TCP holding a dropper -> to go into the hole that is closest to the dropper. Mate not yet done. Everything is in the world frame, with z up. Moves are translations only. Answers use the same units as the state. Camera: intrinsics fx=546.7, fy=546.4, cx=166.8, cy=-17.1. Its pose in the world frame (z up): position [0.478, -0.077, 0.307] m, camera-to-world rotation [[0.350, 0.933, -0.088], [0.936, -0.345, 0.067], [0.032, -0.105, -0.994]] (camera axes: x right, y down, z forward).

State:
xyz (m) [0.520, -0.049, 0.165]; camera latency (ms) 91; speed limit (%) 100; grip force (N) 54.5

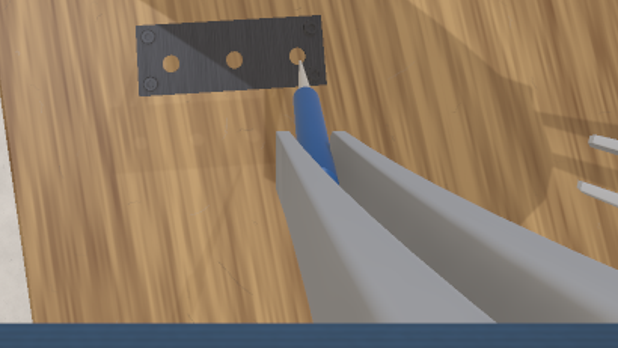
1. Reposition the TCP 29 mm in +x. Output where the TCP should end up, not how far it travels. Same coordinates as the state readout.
[0.549, -0.049, 0.165]
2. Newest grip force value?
54.5 N
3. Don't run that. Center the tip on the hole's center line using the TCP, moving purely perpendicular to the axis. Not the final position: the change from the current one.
[-0.001, 0.003, 0.000]
